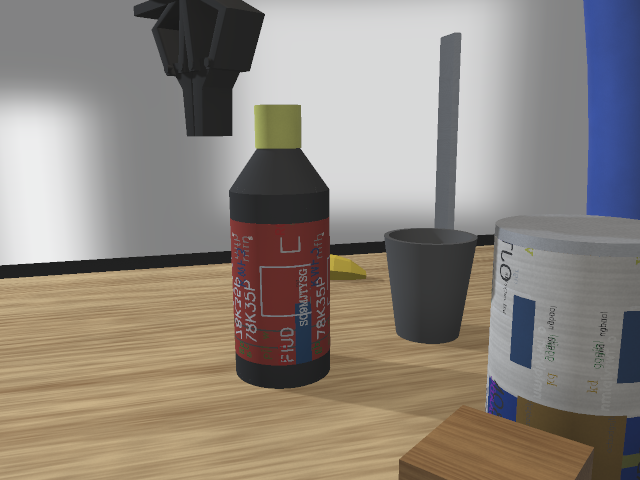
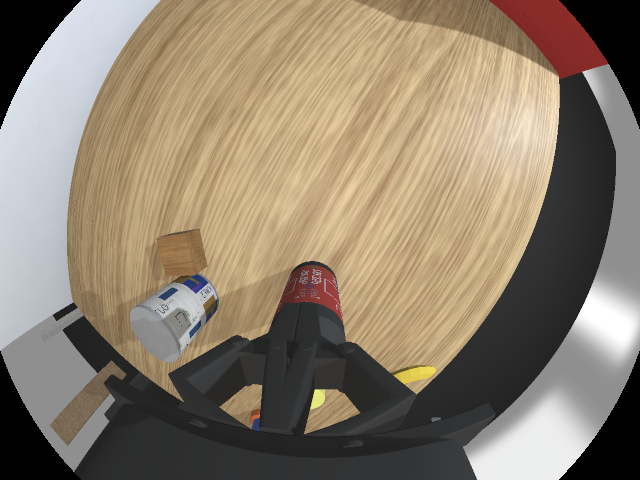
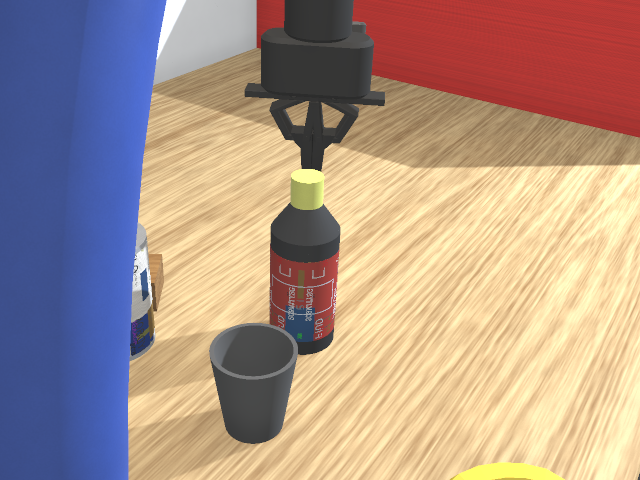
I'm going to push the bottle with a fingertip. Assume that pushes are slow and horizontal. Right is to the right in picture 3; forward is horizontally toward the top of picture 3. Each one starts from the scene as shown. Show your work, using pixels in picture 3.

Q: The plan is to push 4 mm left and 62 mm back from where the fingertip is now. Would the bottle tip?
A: Center of mass: [303, 273]
Path: [311, 170] to [305, 202]
The push is 149 mm up, and the edge of the base is 30 mm past the center of mass.
Tipping takes table friction over about 0.2, and most tables have more.
Answer: Yes.

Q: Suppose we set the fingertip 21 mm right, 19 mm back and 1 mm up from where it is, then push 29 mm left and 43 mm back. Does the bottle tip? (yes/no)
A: Center of mass: [303, 273]
Path: [335, 180] to [301, 201]
The push is 150 mm up, and the edge of the base is 31 mm past the center of mass.
Tipping takes table friction over about 0.2, and most tables have more.
Answer: yes

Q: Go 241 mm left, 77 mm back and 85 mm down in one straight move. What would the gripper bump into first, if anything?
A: Path of the gripper's tip: [311, 170] to [28, 286]
Height above the table: 149 mm to 64 mm
After 146 mm, a finger hits the can at [145, 230].
Answer: The can

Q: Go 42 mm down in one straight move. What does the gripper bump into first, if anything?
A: Path of the gripper's tip: [311, 170] to [310, 211]
Height above the table: 149 mm to 107 mm
Nothing is in the way.
Answer: Nothing

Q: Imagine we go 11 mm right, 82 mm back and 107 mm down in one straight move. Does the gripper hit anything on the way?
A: Path of the gripper's tip: [311, 170] to [318, 320]
Height above the table: 149 mm to 42 mm
After 27 mm, a finger hits the bottle at [307, 204].
Answer: Yes.
